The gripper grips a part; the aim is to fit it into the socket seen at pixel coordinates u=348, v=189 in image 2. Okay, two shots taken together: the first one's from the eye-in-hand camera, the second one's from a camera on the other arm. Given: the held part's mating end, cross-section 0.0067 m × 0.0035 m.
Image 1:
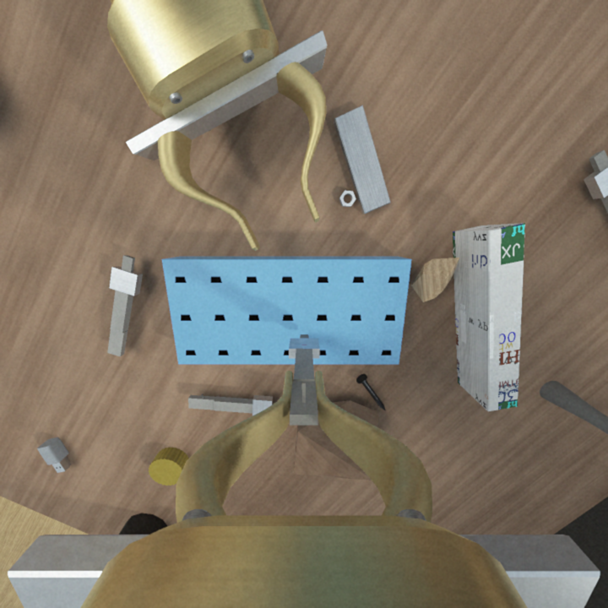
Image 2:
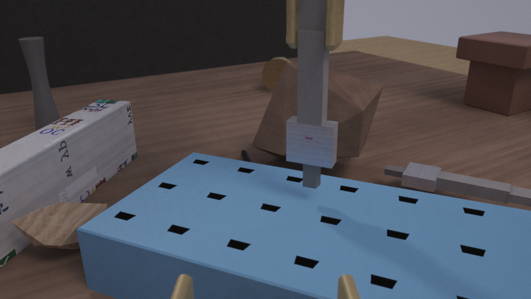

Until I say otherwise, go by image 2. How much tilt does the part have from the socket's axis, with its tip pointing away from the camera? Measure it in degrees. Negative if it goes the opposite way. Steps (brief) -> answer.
Tip at [310, 185]
50 mm back along its center line: [313, 56]
If it were straight, that would be at [314, 55]
The difference has a component of 1.1 px nearer to the camera
At about 0.56 px/mm, that's 1.1 / 0.56 = 2.0 mm
Its rear end leans asin(2.0 / 50) = 2° that way, so its tip points further from the camera
So: 2
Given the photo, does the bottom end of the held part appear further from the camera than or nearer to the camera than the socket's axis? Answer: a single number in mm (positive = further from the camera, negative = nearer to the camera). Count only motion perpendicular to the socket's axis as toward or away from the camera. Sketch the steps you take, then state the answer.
Image 2: tip at [310, 185], socket at [348, 189]
Image 1: tip at [304, 336], socket at [288, 352]
Let g be the gap along the axis, d the offset away from image 2's camera, and s the offset to the right in image 2
s ≈ -14.9 mm
In image 2 it looks 0.2 mm out along the axis: 0.89 g + 0.45 d + 0.02 s = 0.2
In image 1 it looks -11.8 mm out along the axis: 0.46 g + 0.82 d + 0.35 s = -11.8
Solving: g = 6.4 mm, d = -11.6 mm
So: -11.6
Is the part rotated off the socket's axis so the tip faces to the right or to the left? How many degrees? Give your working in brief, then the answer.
Tip at [310, 185]
50 mm back along its center line: [313, 56]
If it were straight, that would be at [314, 55]
The difference has a component of 1.1 px to the left
At about 2.94 px/mm, that's 1.1 / 2.94 = 0.4 mm
Its rear end leans asin(0.4 / 50) = 0° that way
So: 0 deg
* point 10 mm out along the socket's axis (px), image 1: [287, 359]
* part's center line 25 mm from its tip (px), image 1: [304, 352]
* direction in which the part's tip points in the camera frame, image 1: [0.00, -0.23, 0.97]
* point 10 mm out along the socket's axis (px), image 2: [349, 166]
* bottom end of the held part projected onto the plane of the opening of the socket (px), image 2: [310, 200]
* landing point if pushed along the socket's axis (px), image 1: [304, 333]
